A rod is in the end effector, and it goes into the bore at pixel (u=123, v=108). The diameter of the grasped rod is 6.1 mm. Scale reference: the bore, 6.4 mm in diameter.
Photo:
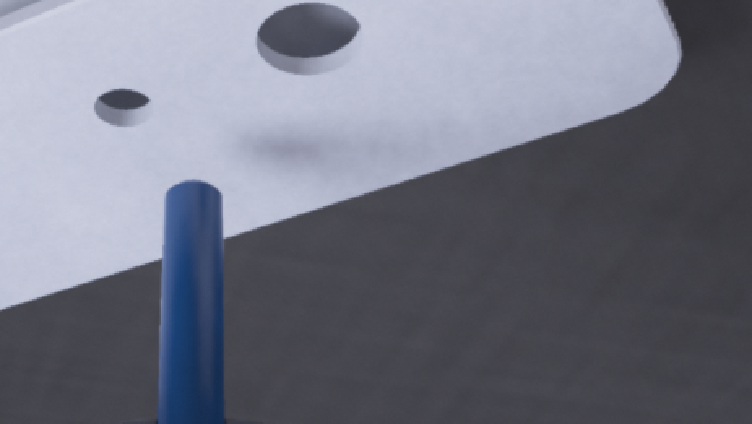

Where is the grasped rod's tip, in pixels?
x=193, y=191
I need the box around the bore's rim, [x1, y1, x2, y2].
[94, 88, 153, 126]
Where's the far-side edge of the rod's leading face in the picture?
x=192, y=203
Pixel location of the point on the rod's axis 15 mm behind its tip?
x=192, y=318
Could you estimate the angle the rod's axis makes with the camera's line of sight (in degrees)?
54.0
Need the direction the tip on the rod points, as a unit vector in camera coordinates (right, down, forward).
[0.00, -0.69, 0.72]
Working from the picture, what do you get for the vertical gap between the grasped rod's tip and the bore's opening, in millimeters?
8
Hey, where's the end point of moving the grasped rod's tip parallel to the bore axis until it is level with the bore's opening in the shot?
x=194, y=132
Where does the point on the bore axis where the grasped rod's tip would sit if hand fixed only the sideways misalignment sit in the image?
x=120, y=167
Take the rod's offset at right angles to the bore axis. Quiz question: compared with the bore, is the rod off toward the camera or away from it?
Away from it
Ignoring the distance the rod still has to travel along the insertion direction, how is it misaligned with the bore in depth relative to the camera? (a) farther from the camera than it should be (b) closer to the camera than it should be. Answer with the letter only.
a
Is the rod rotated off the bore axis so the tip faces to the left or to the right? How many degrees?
0.0°
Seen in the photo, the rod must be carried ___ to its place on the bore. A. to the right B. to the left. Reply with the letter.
B
